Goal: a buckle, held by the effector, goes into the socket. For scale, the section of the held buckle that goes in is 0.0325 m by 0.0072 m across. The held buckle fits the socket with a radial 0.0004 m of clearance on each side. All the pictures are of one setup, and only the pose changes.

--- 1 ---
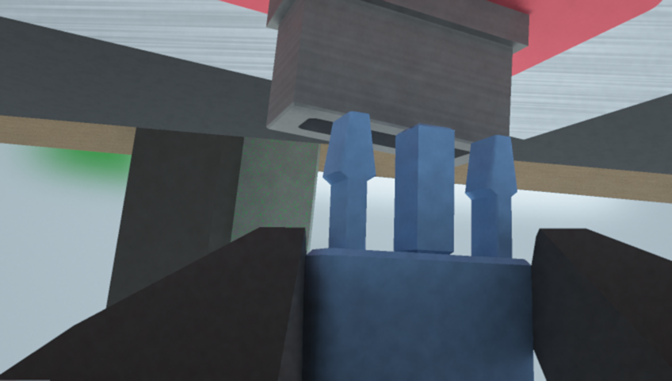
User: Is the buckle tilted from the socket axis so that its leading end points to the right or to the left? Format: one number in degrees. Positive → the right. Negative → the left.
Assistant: -3.3

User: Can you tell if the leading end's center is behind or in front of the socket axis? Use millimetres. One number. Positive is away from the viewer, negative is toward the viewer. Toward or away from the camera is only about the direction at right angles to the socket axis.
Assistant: -13.2

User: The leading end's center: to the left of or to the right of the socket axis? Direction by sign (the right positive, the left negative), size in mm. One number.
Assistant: 6.3

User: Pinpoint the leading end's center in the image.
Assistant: [424, 130]

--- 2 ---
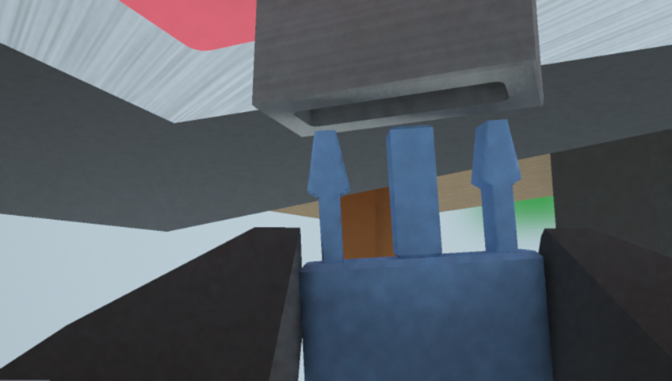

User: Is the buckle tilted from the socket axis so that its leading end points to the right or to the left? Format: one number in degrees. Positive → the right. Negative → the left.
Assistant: -3.0

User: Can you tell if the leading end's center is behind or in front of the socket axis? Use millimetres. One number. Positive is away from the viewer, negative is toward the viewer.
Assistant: 1.5

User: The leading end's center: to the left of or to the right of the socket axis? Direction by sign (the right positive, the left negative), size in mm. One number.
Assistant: 1.8

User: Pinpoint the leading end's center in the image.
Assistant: [408, 129]

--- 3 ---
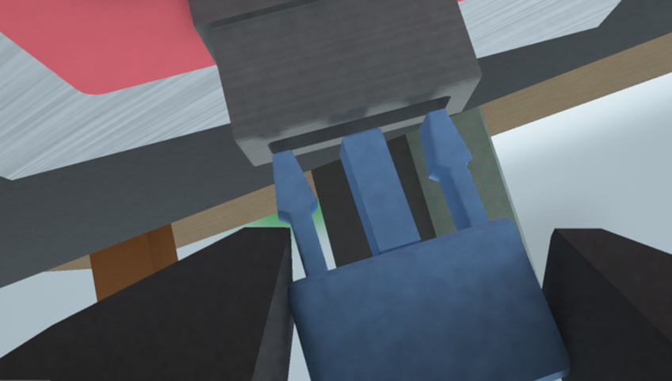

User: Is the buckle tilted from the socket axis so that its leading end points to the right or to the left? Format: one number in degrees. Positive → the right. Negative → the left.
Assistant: -3.0

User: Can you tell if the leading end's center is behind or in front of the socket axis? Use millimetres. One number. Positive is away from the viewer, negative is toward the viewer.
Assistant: -6.8

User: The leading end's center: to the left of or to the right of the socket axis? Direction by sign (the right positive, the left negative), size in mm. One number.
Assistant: -0.7

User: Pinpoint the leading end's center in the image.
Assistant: [358, 139]

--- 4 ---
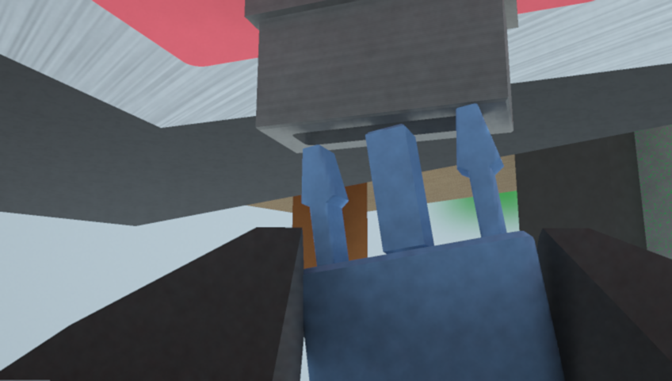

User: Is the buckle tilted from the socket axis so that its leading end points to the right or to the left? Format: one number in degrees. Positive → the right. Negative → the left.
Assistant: -7.9

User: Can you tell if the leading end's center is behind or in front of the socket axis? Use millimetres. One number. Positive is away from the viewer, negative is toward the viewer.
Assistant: -5.7

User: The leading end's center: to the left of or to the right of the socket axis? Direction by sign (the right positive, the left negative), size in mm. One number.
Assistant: 0.9

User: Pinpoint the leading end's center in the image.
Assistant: [390, 133]

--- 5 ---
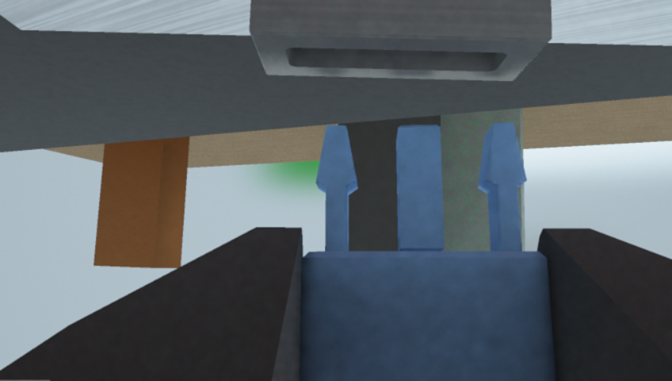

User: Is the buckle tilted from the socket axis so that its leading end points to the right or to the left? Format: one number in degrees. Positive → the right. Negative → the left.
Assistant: -1.9

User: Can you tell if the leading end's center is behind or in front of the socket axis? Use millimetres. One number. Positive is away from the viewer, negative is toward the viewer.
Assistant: 6.1

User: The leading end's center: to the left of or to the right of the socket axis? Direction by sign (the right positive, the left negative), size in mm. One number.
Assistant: 3.8

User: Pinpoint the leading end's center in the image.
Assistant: [417, 131]

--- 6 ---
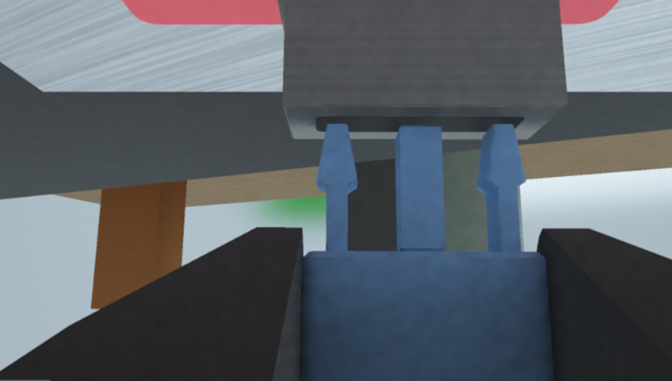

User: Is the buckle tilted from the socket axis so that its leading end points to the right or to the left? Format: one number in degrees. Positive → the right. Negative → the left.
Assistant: 0.0

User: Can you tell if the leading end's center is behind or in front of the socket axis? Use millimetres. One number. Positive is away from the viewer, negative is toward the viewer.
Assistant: 0.0

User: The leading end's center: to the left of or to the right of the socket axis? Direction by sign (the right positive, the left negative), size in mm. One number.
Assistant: 0.0

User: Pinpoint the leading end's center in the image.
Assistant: [417, 131]
